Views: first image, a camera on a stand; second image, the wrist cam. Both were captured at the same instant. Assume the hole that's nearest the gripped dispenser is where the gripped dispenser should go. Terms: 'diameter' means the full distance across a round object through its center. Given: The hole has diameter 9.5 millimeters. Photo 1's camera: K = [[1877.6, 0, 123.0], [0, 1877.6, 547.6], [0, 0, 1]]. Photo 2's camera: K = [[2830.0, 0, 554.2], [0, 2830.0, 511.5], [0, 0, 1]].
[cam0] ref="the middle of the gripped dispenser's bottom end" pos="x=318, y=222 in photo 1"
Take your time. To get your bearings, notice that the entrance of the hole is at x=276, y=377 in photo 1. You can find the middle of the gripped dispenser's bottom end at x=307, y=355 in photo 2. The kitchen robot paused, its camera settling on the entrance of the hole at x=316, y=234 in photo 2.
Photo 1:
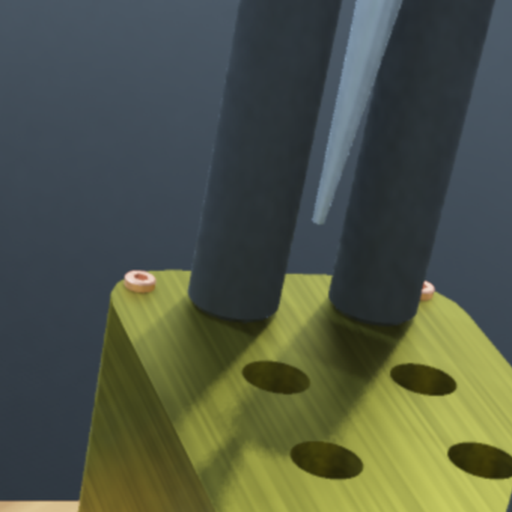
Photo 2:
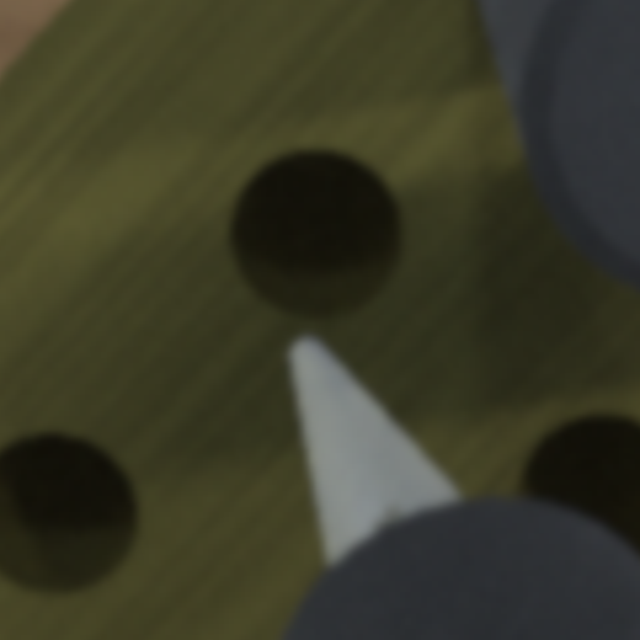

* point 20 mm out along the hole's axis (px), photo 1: x=304, y=241
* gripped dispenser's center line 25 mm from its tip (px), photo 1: x=371, y=29
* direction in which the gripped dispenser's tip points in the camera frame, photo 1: [-0.22, 0.88, 0.43]
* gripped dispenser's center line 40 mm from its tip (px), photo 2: x=445, y=630
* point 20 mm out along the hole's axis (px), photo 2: x=307, y=314
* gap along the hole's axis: 23.1 mm
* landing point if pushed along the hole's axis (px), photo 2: x=318, y=257
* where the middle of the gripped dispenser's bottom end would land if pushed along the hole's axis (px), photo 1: x=284, y=380

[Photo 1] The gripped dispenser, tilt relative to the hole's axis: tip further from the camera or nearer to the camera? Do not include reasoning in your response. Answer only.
nearer

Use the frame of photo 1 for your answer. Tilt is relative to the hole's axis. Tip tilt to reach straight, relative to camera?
7° away from the camera.

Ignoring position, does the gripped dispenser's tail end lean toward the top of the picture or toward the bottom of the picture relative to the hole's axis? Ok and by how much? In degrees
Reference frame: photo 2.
0°

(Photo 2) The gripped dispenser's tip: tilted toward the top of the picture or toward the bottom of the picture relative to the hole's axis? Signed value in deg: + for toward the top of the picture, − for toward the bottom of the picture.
0

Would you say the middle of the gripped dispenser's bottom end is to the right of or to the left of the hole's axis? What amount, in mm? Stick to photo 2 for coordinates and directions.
0.0 mm

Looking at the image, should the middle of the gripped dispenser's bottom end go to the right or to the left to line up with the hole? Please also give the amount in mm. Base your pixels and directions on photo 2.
0.0 mm
